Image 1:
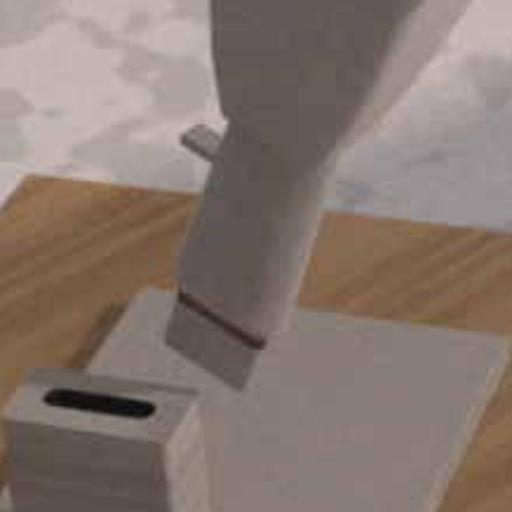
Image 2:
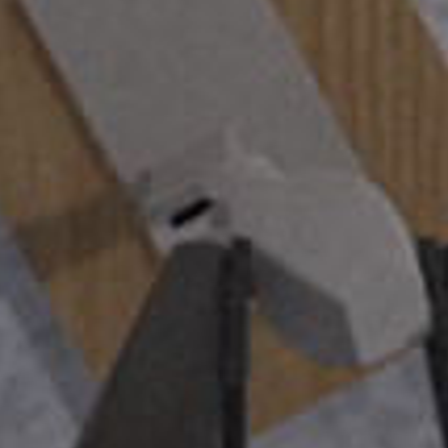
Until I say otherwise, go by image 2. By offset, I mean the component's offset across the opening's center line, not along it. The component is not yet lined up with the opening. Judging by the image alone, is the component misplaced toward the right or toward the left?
Toward the right

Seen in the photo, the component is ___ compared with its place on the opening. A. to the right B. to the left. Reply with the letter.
A

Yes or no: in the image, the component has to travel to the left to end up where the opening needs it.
Yes

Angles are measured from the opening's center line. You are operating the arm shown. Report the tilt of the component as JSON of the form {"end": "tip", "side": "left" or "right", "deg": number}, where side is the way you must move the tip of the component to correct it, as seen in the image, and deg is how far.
{"end": "tip", "side": "right", "deg": 16}

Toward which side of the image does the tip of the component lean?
Left

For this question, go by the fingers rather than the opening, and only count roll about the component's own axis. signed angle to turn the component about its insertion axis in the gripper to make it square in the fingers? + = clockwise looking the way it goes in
+17°

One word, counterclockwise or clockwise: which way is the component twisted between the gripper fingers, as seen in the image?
counterclockwise

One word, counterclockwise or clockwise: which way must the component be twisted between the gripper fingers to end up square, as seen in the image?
clockwise

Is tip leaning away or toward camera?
away

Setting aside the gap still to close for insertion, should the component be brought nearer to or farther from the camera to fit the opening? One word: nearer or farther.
farther

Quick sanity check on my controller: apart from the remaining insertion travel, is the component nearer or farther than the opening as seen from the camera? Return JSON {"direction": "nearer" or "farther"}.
{"direction": "nearer"}

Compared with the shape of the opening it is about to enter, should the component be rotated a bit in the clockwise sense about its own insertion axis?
No

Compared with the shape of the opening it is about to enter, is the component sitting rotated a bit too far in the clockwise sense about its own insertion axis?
Yes

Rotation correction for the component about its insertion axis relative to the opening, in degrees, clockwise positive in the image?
-14
